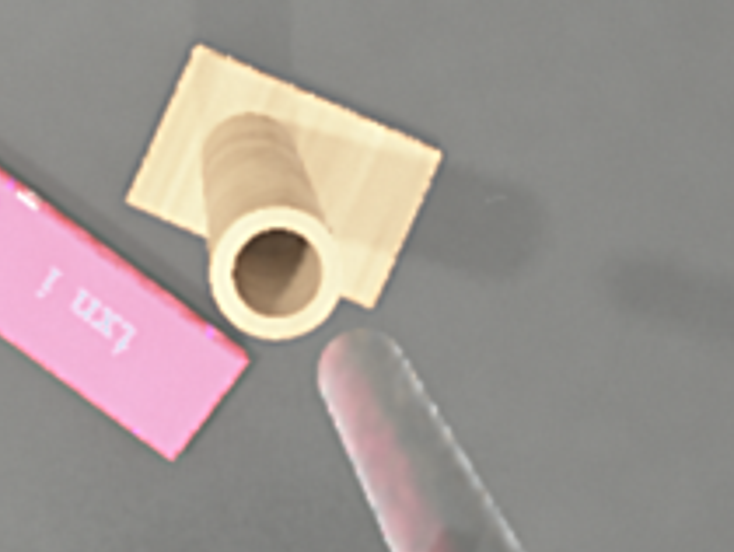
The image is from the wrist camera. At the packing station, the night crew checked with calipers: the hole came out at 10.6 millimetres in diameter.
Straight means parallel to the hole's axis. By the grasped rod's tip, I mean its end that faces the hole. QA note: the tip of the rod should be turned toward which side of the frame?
Right
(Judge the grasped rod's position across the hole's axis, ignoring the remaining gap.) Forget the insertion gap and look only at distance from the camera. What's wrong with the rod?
Too far from the camera.
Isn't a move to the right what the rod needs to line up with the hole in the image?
No
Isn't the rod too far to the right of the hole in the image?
Yes
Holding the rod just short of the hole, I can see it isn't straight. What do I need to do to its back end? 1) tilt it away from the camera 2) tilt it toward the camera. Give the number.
2
